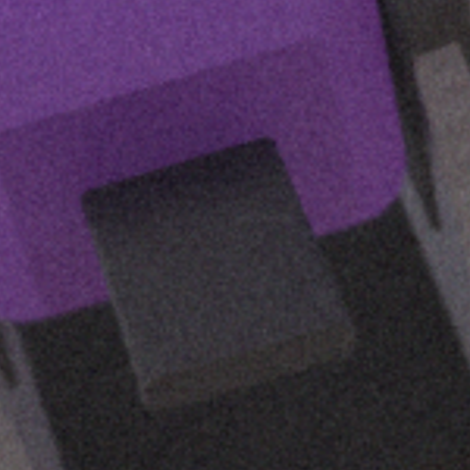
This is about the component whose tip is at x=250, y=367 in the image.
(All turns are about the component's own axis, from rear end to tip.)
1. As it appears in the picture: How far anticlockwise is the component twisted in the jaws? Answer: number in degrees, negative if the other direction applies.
-5
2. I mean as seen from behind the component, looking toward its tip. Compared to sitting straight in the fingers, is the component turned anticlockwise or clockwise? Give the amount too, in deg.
Anticlockwise, 5°
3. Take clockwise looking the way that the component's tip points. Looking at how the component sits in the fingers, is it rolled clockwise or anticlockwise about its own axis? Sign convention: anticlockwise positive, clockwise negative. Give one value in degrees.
5
